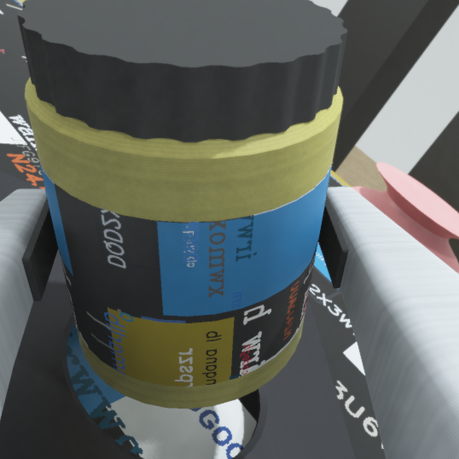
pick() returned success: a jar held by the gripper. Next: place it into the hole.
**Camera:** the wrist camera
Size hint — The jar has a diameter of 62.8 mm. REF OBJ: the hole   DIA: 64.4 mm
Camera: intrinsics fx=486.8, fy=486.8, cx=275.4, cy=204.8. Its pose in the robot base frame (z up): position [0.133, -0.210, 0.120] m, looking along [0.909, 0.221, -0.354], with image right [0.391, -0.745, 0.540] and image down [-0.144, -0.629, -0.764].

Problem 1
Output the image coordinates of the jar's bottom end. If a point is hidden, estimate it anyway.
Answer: [194, 313]
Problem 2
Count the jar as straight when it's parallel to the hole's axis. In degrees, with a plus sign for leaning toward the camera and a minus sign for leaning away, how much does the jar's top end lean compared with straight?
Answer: +18°
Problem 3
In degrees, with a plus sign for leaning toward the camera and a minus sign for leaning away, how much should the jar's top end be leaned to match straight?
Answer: -18°
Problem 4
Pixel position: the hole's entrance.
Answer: [174, 364]
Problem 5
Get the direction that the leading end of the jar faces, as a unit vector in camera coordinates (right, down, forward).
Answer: [-0.09, 0.81, 0.58]
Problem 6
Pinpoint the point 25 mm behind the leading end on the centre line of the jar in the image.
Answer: [194, 247]
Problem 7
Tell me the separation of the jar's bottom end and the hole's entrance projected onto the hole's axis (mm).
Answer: 21
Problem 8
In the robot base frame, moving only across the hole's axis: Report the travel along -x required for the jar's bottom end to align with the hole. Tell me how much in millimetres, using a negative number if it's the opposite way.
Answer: -3
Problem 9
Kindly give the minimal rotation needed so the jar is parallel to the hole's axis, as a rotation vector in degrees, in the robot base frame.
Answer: [19, 22, 0]
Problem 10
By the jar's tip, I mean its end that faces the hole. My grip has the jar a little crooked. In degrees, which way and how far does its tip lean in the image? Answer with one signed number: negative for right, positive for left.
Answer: -23°
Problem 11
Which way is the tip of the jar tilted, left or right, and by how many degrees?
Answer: Right, 23 degrees
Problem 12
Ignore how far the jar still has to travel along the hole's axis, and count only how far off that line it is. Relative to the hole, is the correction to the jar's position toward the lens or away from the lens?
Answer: Away from the lens
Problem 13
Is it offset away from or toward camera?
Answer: Toward
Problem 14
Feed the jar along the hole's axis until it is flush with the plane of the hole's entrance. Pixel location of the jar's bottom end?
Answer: [161, 360]
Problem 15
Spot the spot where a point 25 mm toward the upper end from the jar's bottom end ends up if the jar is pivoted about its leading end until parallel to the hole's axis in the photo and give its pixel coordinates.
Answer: [239, 250]
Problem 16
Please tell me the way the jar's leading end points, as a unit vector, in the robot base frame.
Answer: [0.37, -0.32, -0.87]
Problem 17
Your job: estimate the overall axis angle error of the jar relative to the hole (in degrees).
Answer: 29
